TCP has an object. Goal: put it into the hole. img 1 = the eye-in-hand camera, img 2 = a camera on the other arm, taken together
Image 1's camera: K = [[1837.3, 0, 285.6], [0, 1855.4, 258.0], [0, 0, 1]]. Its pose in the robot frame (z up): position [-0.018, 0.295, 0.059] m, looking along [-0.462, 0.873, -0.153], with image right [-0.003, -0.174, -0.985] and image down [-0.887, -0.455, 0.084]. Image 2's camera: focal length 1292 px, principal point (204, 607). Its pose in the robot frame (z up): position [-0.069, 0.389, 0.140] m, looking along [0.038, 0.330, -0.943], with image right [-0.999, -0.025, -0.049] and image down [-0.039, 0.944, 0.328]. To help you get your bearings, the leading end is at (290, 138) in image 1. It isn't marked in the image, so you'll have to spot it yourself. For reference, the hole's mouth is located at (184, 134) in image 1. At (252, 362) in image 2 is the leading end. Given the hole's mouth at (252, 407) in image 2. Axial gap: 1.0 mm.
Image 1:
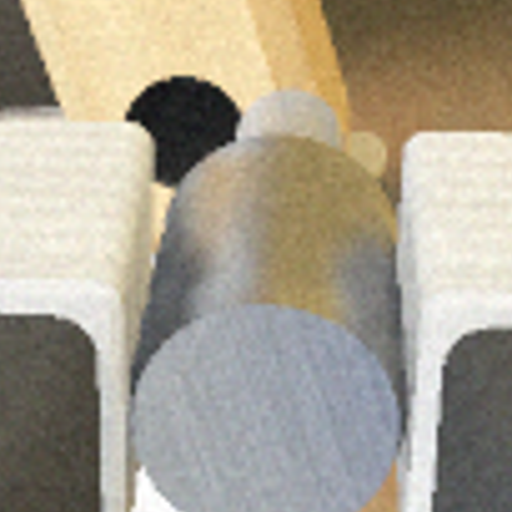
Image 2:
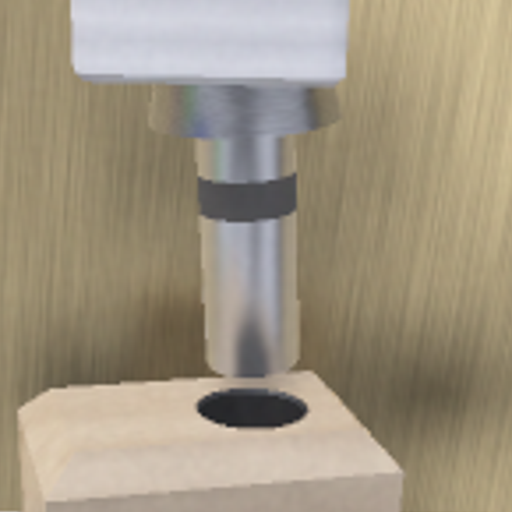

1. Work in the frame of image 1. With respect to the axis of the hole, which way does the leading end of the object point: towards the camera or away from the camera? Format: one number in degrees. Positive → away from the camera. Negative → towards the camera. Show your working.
If it were straight, the object would be seen about 24° from end-on
It's seen about 20° from end-on
Its tail end leans 24 - 20 = 4° towards the camera, so its leading end points away from the camera
Answer: 4

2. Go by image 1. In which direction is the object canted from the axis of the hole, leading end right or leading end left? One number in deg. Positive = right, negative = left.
1

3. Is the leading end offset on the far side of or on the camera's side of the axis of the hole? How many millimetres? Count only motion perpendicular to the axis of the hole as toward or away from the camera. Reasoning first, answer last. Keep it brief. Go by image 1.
Image 1: leading end at (290, 138), hole at (184, 134)
Image 2: leading end at (252, 362), hole at (252, 407)
Let g be the gap along the axis, d the offset away from image 1's camera, and s the offset to the right in image 1
s ≈ 7.0 mm
In image 1 it looks -0.8 mm out along the axis: 0.41 g + 0.91 d - 0.06 s = -0.8
In image 2 it looks 3.5 mm out along the axis: 0.93 g - 0.04 d + 0.36 s = 3.5
Solving: g = 1.0 mm, d = -0.9 mm
Answer: Camera's side, 0.9 mm
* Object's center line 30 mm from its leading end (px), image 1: (272, 342)
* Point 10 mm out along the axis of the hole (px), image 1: (174, 199)
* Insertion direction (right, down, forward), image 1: [0.01, -0.46, 0.89]
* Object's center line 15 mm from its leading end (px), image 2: (246, 162)
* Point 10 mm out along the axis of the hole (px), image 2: (256, 271)
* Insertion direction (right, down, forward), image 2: [-0.02, 0.87, 0.50]
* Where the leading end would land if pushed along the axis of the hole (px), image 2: (252, 374)
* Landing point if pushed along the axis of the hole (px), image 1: (290, 132)
